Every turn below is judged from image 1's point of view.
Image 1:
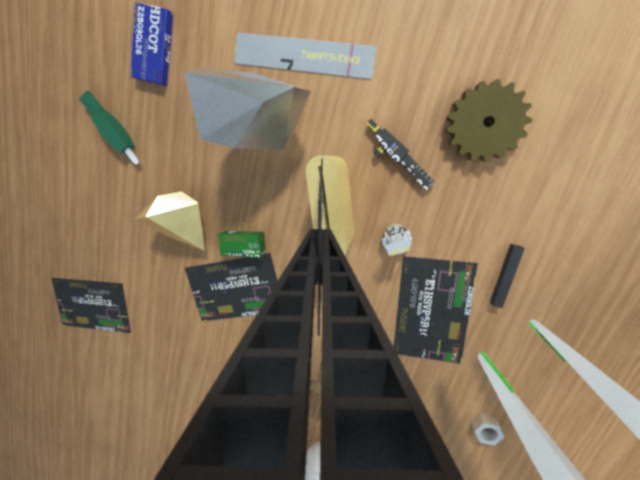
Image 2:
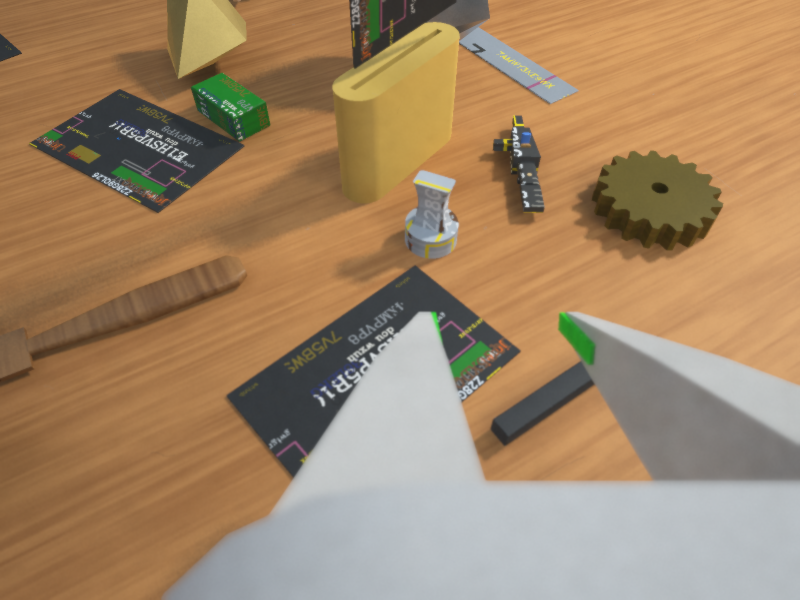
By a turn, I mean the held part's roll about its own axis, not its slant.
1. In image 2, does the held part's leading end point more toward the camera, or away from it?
away
